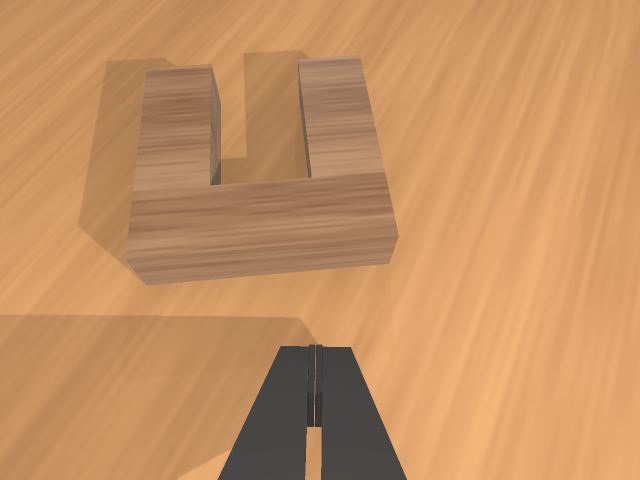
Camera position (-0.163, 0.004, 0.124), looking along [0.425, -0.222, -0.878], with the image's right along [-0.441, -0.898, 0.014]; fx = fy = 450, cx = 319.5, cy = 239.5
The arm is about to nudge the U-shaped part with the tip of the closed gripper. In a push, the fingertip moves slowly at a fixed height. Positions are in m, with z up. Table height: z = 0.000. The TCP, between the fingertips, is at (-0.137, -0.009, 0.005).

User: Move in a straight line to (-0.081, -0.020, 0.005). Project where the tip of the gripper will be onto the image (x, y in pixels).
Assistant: (269, 187)

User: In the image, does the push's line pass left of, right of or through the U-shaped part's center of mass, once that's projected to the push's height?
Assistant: Through it

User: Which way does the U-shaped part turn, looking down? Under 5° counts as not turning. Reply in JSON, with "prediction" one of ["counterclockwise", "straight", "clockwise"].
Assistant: {"prediction": "straight"}
